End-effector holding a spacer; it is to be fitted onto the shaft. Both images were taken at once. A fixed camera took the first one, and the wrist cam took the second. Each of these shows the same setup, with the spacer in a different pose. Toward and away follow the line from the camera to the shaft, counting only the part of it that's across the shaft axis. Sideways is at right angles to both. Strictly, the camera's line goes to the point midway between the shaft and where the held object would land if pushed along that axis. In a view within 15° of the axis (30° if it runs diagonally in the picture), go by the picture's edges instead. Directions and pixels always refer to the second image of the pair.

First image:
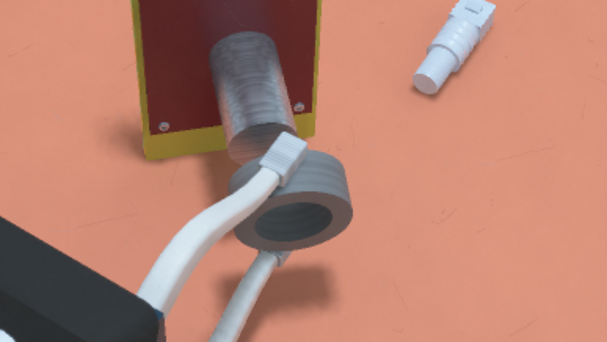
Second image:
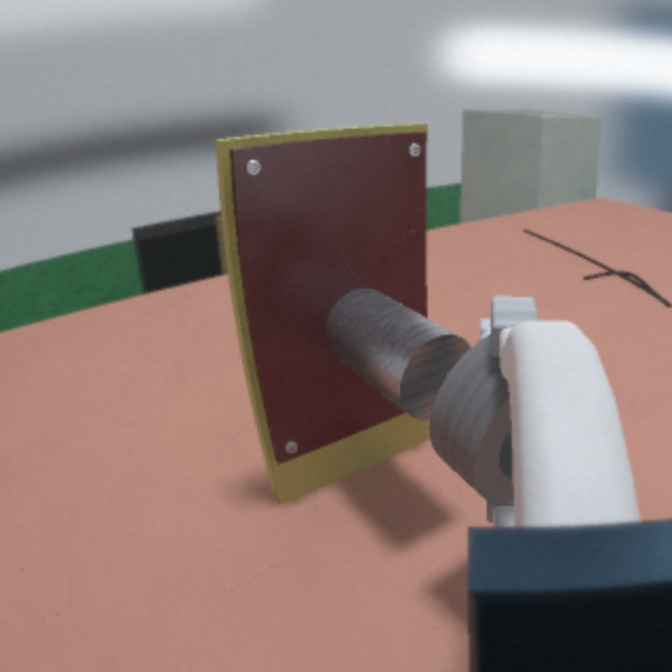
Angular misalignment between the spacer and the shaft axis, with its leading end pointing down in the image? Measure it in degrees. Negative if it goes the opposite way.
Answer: -5

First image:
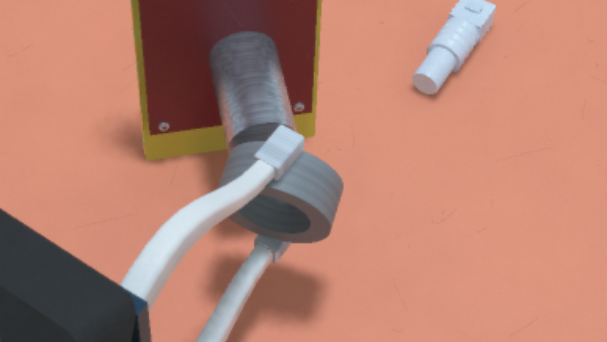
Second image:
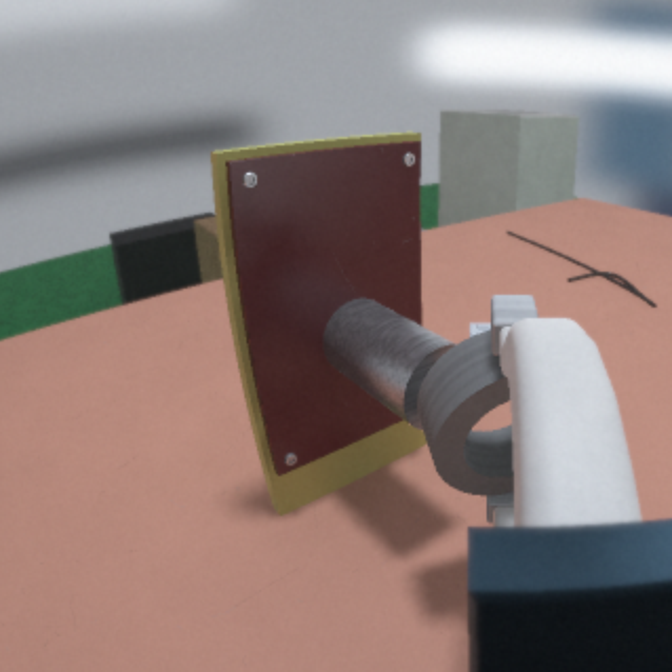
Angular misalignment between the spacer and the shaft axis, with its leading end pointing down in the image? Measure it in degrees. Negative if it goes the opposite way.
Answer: -25
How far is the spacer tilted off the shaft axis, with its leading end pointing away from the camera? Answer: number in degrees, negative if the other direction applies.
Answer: 14

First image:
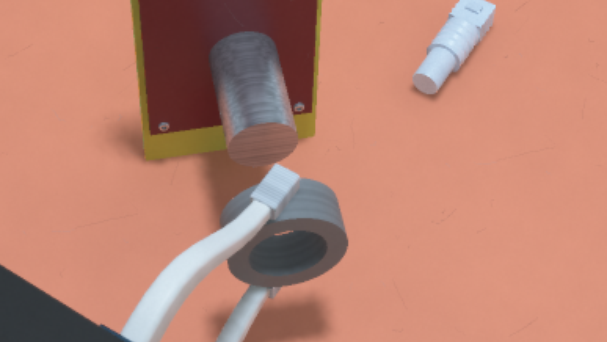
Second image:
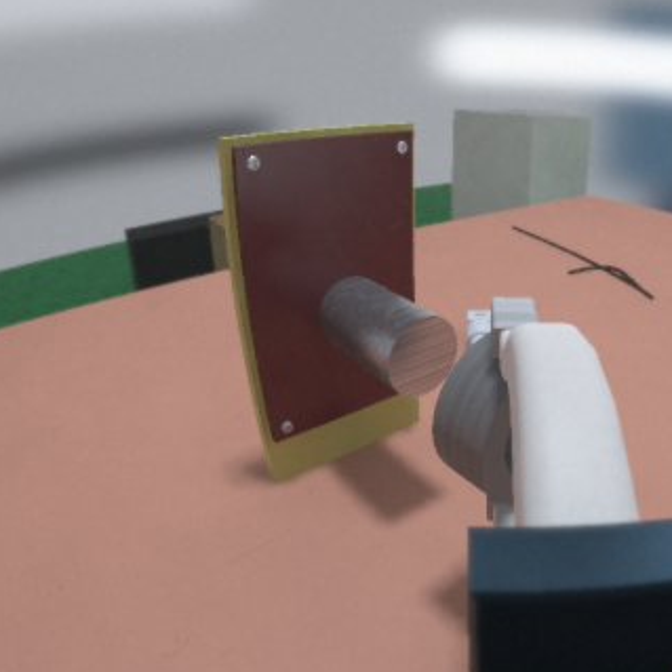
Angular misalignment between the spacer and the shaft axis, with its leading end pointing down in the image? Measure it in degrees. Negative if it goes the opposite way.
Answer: 0
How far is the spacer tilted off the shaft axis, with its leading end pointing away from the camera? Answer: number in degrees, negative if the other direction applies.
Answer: 0

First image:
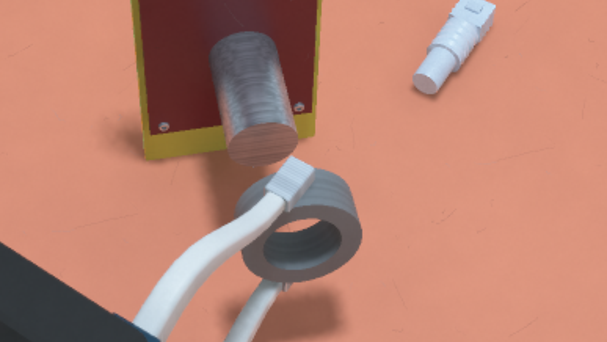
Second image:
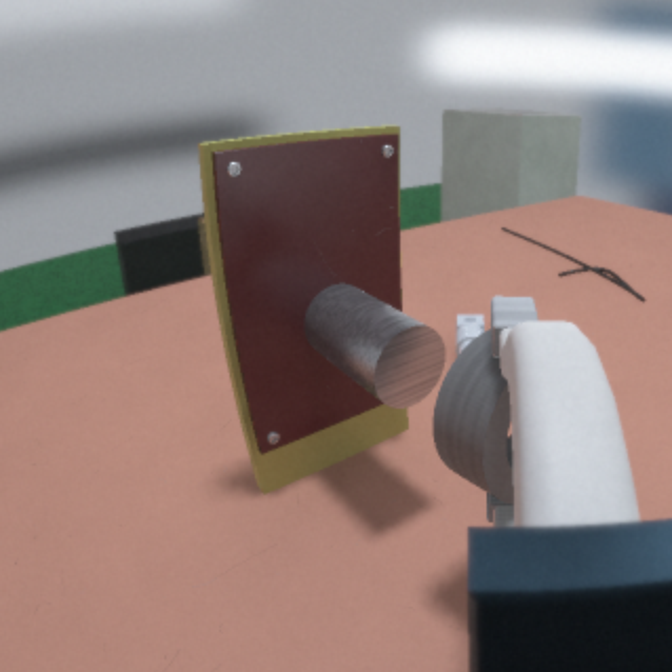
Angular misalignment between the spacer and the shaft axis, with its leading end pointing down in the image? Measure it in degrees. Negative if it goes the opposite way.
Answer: 4
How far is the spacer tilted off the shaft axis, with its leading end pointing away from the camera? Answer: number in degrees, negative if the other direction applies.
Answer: 4

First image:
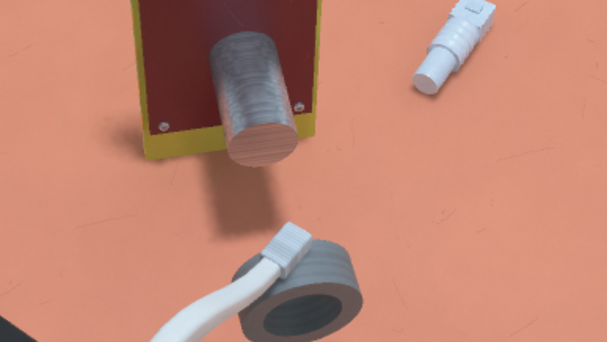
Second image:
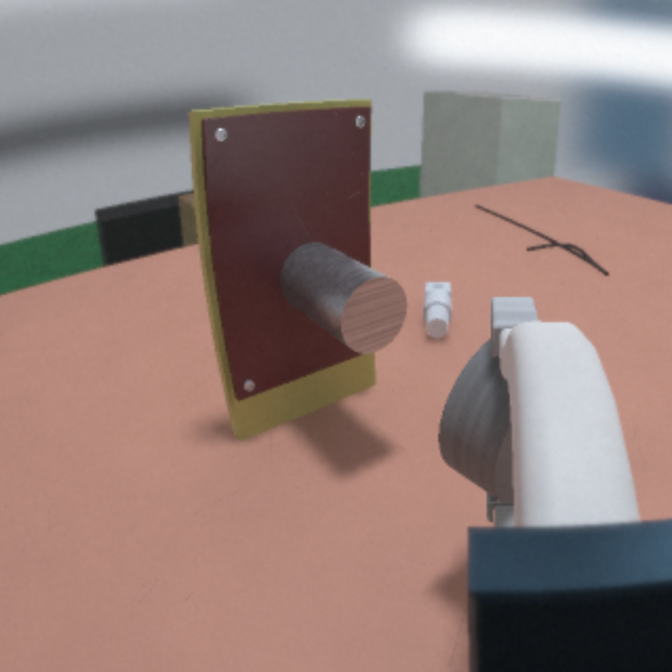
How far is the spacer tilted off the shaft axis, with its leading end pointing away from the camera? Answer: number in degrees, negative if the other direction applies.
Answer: -4

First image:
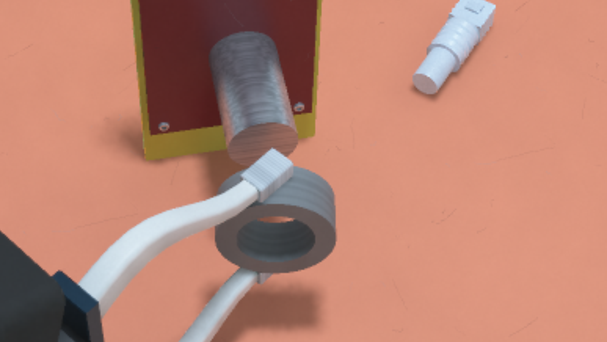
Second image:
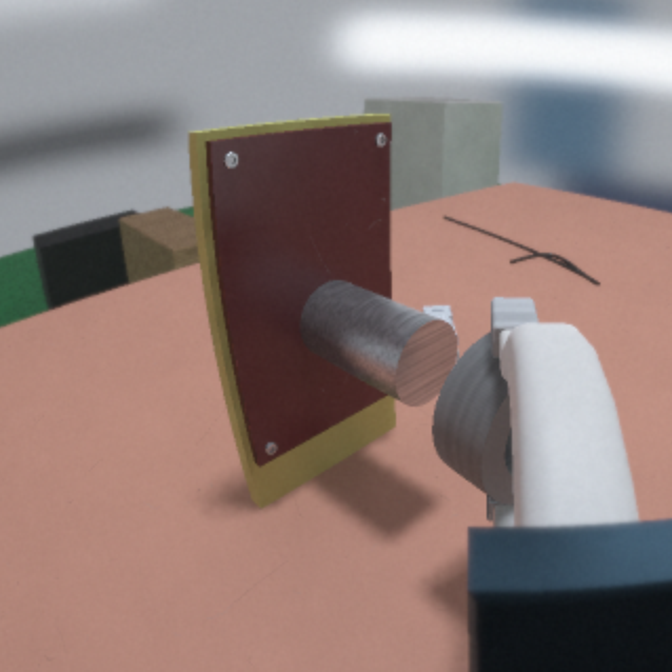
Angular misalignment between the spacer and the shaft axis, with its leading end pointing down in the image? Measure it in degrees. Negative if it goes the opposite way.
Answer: -5
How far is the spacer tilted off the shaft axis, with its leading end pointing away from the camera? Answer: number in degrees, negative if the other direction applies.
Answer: 9
